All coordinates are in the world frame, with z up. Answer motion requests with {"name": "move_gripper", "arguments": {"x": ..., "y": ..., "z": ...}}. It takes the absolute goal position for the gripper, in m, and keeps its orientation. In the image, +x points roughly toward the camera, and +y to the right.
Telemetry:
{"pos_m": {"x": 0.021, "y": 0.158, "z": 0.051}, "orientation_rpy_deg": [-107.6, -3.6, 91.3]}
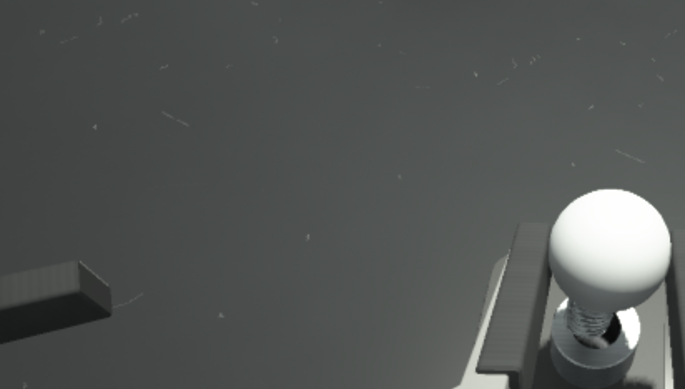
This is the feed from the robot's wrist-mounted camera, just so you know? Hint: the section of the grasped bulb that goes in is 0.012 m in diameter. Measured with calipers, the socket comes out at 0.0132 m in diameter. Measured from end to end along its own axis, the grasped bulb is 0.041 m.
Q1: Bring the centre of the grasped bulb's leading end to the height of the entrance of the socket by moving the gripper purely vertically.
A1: {"name": "move_gripper", "arguments": {"x": 0.021, "y": 0.158, "z": 0.044}}
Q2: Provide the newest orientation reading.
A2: [-107.6, -3.6, 91.3]
